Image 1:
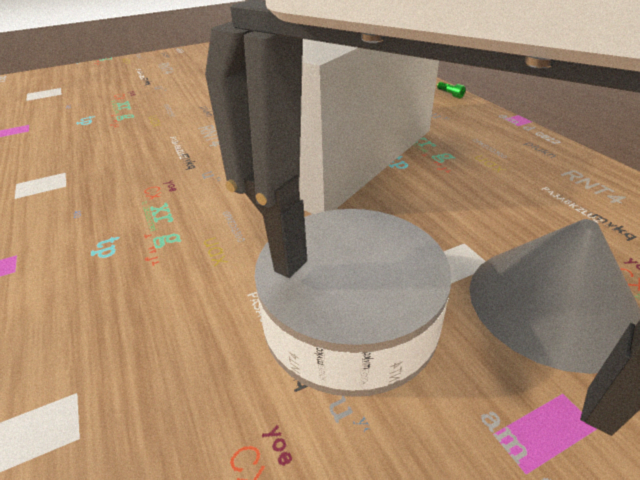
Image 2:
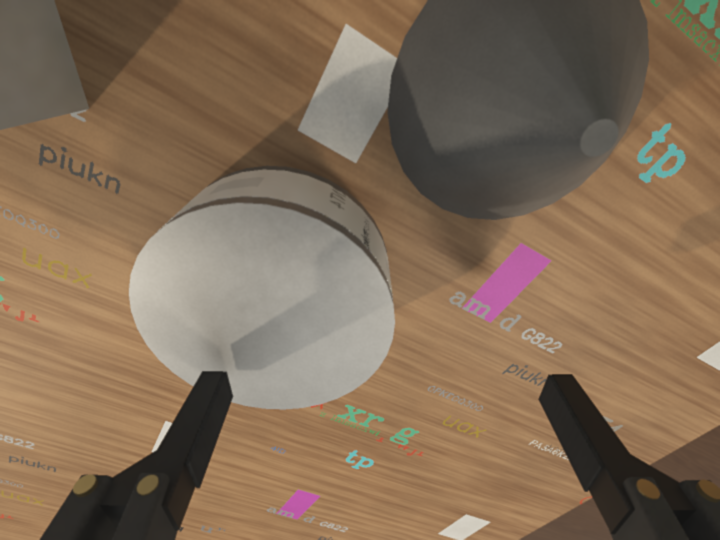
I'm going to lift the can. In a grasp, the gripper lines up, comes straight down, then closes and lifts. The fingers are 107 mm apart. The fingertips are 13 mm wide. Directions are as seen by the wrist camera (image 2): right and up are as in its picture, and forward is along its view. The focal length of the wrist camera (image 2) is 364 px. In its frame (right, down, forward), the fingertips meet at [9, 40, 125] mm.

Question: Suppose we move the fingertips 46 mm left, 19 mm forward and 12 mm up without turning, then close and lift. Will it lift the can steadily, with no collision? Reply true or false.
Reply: true

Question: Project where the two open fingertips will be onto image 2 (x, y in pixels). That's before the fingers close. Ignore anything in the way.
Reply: [131, 337] and [402, 340]

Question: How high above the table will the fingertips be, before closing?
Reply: 19 mm
